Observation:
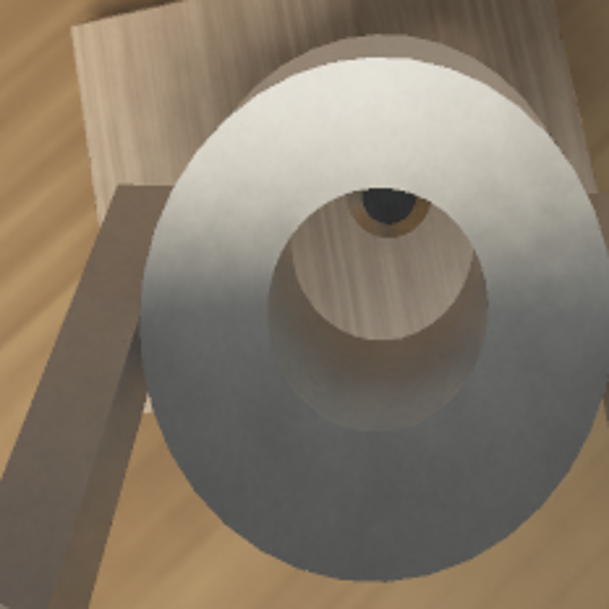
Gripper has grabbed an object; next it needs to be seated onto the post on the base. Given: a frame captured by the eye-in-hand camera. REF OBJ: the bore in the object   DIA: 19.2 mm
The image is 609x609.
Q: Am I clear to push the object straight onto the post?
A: Yes. It's lined up and straight, so slide it straight on.

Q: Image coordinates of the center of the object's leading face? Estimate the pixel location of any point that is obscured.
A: (382, 239)

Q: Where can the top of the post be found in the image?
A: (389, 194)

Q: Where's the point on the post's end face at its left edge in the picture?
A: (361, 194)

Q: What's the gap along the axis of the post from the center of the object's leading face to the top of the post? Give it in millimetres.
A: Hard to tell from nearly end-on: roughly 1 to 16 mm. A look from the side would help.

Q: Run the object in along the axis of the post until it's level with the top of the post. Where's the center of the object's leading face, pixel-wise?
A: (384, 207)
